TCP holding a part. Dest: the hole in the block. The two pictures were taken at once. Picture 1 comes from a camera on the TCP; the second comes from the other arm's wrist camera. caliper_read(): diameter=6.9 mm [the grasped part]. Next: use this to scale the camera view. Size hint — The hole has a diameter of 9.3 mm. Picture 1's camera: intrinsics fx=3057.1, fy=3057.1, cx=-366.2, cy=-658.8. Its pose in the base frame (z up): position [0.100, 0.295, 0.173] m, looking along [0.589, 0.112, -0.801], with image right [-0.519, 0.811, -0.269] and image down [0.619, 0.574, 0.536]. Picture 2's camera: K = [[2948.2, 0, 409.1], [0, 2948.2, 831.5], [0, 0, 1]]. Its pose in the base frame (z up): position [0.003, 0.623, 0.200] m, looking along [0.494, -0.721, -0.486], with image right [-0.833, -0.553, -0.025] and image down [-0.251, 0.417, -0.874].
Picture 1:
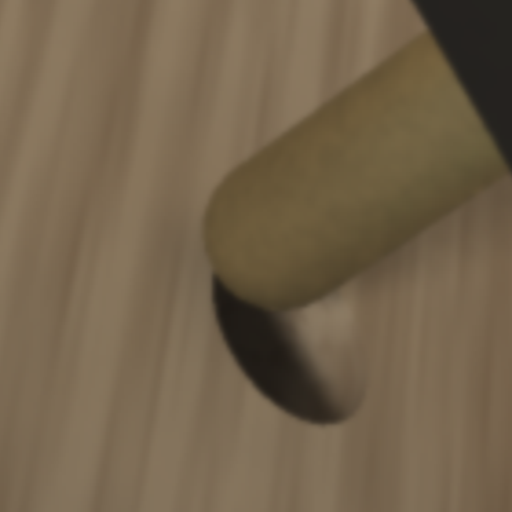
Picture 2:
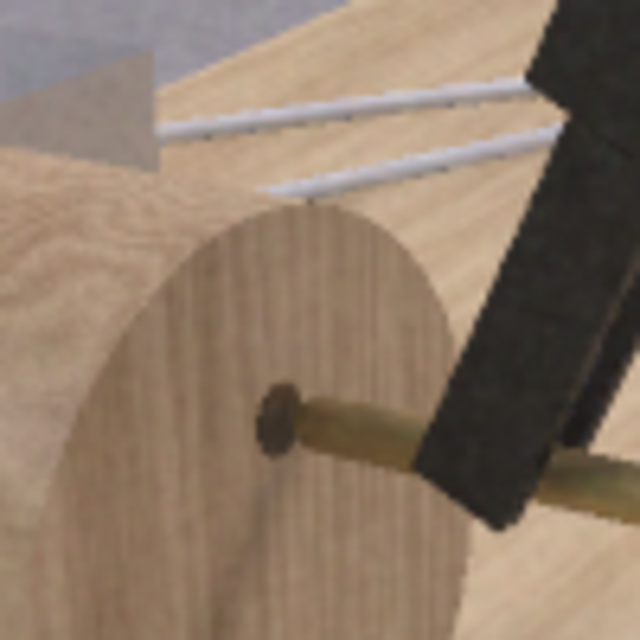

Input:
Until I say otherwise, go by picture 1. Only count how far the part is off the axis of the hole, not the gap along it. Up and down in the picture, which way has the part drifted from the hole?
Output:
Up

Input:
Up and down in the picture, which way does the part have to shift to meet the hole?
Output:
Down

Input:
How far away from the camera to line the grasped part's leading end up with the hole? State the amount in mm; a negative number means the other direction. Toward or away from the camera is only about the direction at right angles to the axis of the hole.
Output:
1

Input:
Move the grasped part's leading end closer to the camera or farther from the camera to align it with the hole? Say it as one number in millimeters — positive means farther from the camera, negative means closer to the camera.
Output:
1

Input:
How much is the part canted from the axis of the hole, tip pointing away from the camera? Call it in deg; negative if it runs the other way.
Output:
0

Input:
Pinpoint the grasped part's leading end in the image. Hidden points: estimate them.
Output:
(231, 265)

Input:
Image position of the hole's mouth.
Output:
(290, 328)

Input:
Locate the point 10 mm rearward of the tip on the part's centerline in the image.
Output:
(372, 167)

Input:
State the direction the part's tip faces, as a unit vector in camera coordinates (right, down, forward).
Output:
[-0.52, 0.62, 0.59]

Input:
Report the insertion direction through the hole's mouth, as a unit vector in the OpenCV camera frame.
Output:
[-0.52, 0.62, 0.59]

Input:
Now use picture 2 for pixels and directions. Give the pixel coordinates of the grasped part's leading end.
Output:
(299, 419)

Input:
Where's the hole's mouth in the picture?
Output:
(279, 420)

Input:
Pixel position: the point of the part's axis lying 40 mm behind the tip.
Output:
(592, 484)

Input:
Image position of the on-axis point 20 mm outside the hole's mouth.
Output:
(422, 452)

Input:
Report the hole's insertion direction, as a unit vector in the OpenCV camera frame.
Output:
[-0.83, -0.25, 0.49]

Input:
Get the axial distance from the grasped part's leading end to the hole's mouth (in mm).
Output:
0 mm

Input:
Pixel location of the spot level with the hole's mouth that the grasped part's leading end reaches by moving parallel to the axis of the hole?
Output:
(298, 419)

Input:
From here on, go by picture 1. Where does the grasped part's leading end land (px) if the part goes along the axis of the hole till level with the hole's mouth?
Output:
(229, 266)
